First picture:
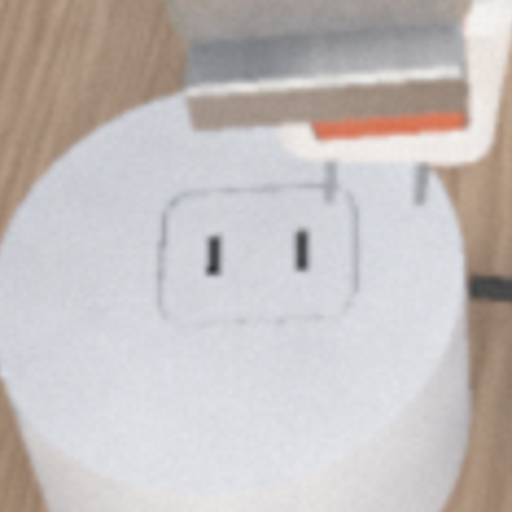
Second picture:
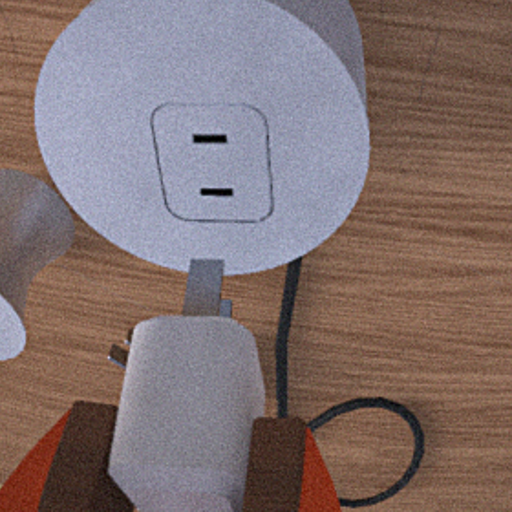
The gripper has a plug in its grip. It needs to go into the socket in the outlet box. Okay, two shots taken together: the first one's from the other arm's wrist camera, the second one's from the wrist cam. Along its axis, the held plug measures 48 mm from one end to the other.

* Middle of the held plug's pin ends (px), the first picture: (373,188)
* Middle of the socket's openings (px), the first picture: (258,252)
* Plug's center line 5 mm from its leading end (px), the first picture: (376,166)
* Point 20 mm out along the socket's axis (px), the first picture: (244,172)
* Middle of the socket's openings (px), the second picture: (213,166)
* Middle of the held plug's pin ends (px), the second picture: (212,281)
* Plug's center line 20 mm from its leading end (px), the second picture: (202,368)
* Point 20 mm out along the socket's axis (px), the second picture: (194,231)
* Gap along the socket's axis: 14 mm
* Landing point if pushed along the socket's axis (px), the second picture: (222,234)
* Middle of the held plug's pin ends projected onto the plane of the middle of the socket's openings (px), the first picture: (378,245)
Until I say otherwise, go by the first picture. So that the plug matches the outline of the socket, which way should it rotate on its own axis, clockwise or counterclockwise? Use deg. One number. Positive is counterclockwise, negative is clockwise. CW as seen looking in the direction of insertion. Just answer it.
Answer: 0
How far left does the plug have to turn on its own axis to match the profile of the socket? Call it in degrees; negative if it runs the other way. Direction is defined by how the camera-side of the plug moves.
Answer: 0
